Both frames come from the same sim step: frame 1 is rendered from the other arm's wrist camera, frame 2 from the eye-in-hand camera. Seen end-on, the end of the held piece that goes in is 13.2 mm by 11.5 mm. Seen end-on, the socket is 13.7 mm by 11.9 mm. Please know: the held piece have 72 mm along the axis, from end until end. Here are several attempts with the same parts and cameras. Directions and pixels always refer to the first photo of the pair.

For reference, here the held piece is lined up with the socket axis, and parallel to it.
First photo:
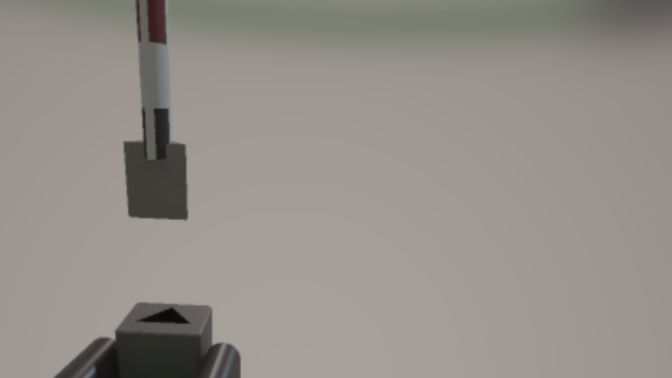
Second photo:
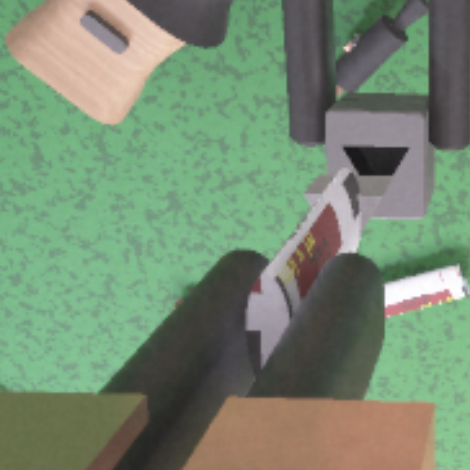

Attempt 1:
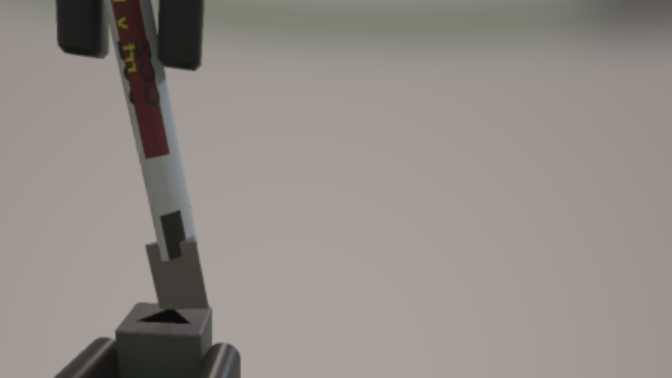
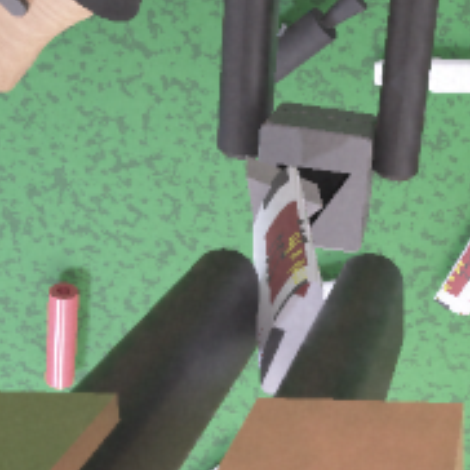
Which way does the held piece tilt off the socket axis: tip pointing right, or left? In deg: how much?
right, 10°
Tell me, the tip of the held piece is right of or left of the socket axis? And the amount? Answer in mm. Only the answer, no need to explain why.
right, 6 mm
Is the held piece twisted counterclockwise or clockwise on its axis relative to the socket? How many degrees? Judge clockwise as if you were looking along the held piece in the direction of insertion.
clockwise, 17°
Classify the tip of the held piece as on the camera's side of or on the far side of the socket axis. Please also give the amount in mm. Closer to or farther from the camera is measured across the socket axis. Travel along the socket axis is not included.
camera's side, 1 mm

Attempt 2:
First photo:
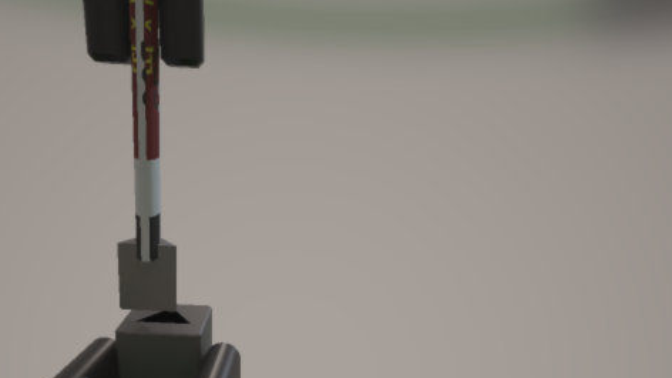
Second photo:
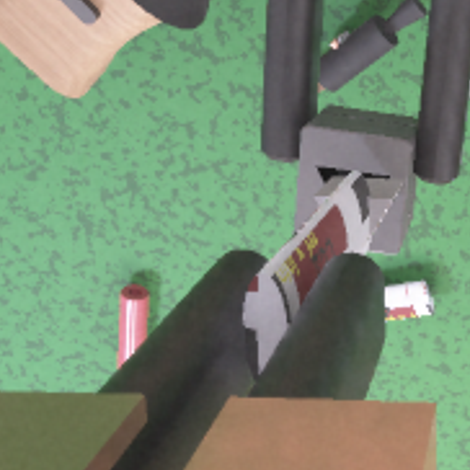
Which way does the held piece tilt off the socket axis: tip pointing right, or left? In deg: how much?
left, 2°
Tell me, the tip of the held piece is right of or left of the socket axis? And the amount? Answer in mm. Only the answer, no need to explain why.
left, 4 mm
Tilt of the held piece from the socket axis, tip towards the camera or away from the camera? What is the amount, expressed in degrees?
away, 1°
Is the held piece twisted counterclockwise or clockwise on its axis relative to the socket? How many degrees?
counterclockwise, 6°

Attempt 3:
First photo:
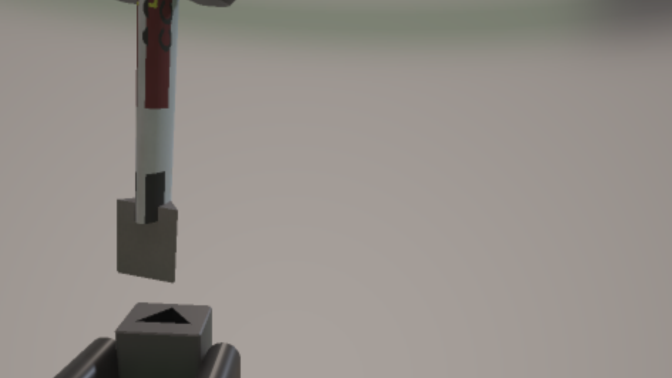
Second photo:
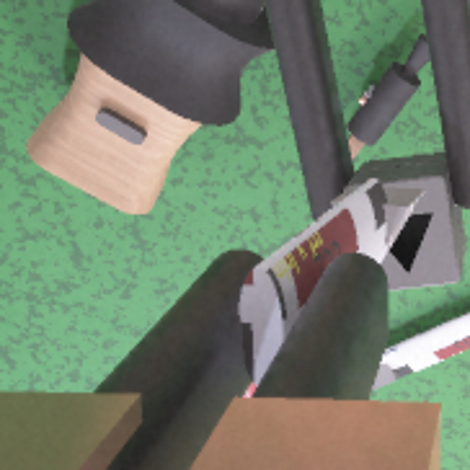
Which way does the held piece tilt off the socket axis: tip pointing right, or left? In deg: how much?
left, 4°
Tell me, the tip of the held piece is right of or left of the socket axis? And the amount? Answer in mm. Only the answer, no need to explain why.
left, 3 mm
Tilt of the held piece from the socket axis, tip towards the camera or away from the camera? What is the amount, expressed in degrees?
away, 4°
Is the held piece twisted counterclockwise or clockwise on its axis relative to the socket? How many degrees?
clockwise, 9°
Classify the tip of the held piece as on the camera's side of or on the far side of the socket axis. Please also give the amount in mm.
camera's side, 9 mm

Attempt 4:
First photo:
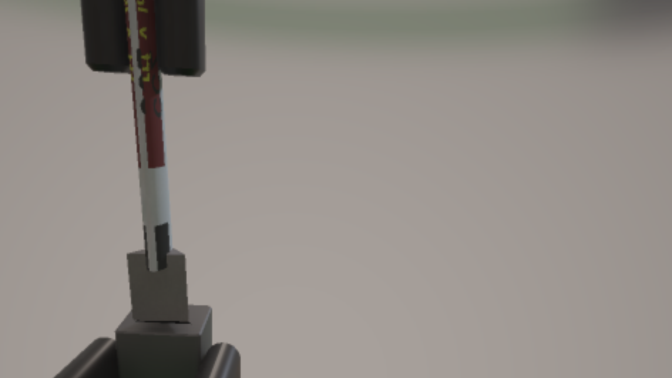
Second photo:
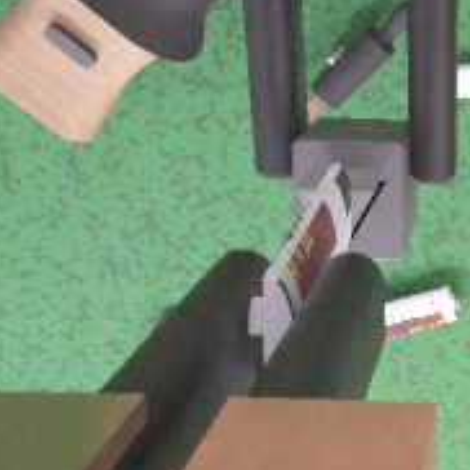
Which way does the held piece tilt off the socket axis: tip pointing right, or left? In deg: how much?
right, 1°
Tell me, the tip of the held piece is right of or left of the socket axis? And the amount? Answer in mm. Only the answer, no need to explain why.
0 mm
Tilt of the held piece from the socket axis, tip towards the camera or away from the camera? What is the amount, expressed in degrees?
towards, 1°
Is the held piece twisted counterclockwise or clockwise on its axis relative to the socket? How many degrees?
0°
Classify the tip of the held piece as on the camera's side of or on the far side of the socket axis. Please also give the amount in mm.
camera's side, 3 mm

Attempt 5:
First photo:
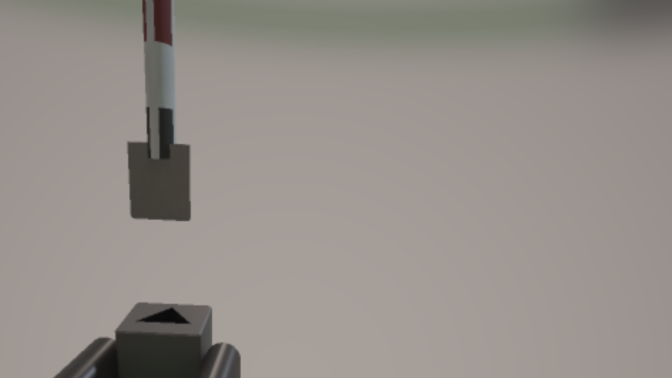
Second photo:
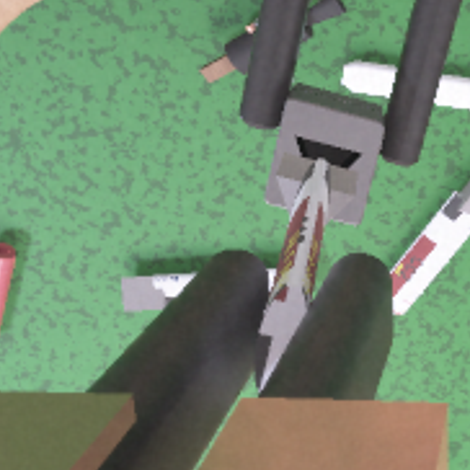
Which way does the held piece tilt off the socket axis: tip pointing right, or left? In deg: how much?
left, 1°
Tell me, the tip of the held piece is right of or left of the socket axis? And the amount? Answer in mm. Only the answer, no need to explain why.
right, 1 mm
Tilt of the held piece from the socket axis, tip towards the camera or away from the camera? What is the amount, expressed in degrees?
towards, 4°
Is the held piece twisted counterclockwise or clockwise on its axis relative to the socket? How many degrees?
0°
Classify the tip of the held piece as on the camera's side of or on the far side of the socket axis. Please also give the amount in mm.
camera's side, 2 mm
